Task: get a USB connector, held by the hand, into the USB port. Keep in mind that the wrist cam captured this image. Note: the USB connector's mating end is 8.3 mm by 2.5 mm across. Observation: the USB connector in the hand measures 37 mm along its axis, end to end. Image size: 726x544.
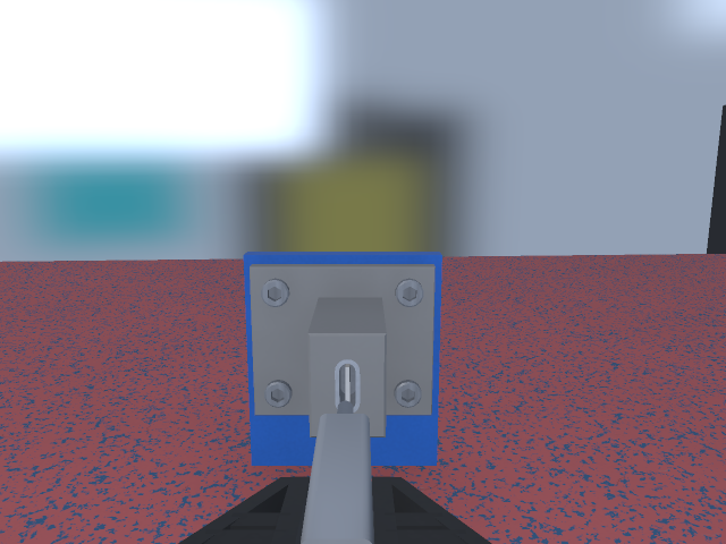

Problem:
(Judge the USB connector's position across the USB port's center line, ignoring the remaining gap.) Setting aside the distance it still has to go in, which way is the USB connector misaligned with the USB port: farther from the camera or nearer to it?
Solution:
Farther
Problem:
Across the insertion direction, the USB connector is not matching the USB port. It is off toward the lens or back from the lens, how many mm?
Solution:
Back from the lens, 2.1 mm.
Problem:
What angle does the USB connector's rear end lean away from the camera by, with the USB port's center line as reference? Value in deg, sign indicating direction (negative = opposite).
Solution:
-1
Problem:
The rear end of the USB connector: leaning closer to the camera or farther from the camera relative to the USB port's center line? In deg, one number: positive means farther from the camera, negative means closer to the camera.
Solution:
-1
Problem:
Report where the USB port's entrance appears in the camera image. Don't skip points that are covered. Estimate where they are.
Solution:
(347, 387)
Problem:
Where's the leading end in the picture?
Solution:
(345, 424)
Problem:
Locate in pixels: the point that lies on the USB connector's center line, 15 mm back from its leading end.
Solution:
(343, 472)
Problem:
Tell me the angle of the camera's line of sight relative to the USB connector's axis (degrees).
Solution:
24
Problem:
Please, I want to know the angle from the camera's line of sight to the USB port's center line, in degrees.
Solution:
22
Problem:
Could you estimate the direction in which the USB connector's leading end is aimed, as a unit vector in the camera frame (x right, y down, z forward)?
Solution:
[-0.01, -0.18, 0.98]
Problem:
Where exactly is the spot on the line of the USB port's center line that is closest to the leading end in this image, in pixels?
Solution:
(345, 412)
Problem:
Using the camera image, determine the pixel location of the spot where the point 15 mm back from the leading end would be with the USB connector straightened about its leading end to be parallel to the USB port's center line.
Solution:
(342, 473)
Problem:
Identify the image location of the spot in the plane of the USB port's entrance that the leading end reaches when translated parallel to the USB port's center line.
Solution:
(347, 398)
